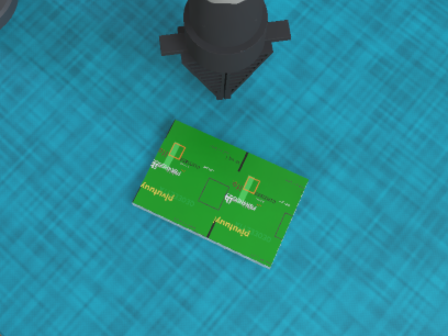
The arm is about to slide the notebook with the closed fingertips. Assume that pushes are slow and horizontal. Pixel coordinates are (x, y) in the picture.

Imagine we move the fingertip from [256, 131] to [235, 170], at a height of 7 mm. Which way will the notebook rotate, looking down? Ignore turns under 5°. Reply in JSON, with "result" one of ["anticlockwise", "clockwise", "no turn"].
{"result": "no turn"}
